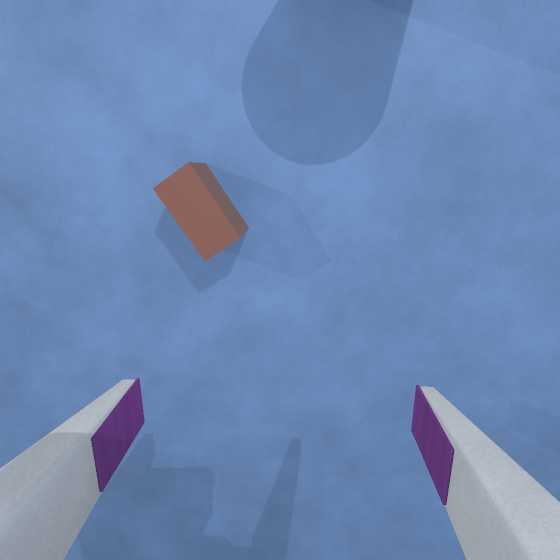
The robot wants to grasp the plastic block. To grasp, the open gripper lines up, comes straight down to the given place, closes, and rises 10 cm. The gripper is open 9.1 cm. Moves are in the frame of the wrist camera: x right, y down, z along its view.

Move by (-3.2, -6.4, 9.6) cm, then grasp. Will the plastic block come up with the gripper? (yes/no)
yes
